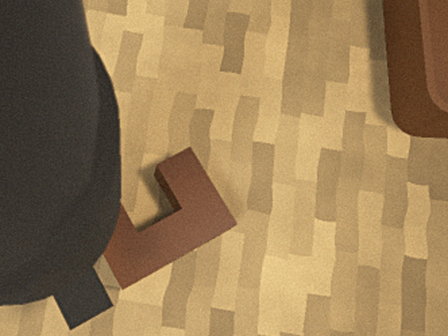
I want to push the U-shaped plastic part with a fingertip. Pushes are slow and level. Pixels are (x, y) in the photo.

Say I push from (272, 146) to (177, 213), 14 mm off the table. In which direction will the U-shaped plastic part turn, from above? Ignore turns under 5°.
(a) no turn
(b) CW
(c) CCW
a
